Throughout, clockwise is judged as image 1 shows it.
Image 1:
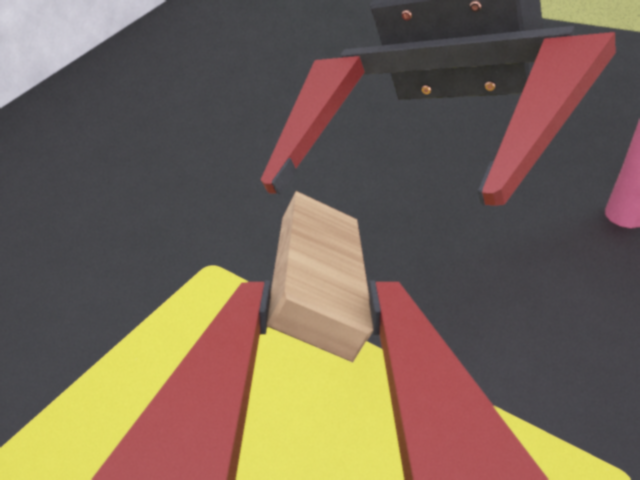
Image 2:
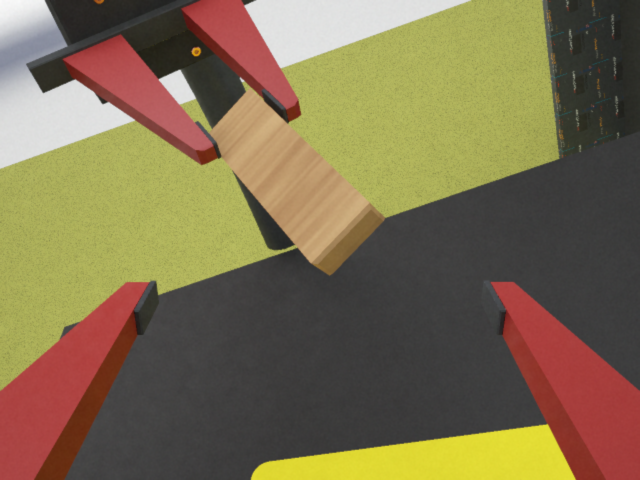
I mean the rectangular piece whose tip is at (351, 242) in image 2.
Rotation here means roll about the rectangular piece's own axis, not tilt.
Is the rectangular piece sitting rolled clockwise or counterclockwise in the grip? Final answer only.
Clockwise
